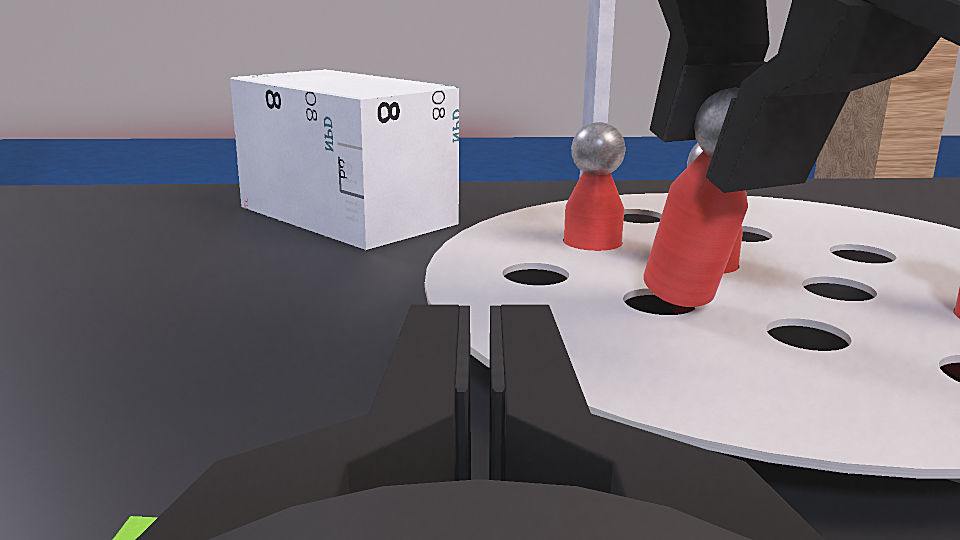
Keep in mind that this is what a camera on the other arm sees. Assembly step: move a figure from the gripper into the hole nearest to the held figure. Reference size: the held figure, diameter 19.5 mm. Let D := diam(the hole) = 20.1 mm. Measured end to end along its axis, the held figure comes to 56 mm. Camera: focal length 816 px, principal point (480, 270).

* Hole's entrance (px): (659, 301)
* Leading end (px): (678, 285)
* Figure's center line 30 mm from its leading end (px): (711, 189)
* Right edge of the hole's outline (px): (697, 304)
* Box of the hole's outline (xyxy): [623, 288, 697, 315]
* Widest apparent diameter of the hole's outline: 74 px
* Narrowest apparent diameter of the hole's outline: 26 px
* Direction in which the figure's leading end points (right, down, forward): [-0.13, 0.80, 0.58]
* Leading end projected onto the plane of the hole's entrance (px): (676, 306)
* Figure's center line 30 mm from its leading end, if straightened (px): (689, 176)
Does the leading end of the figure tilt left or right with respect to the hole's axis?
Left
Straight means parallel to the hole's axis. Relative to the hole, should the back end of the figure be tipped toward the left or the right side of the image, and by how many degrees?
Toward the left side, 10 degrees
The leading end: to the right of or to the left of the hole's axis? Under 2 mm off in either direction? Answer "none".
Right
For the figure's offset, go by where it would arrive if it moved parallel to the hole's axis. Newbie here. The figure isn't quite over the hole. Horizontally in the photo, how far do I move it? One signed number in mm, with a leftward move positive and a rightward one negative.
+4.6 mm
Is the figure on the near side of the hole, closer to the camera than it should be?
Yes
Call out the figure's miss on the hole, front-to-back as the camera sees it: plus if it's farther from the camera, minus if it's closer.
-2.5 mm
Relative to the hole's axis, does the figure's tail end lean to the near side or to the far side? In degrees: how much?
Near side, 14°
